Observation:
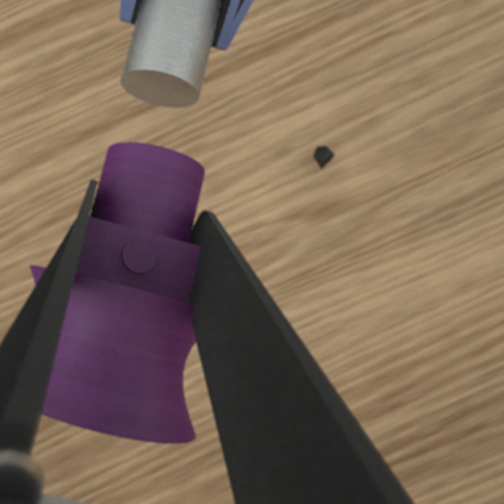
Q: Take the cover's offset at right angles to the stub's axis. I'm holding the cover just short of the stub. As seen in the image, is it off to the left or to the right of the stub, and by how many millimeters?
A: To the right, 4 mm

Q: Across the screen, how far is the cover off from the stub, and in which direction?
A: 4 mm to the right
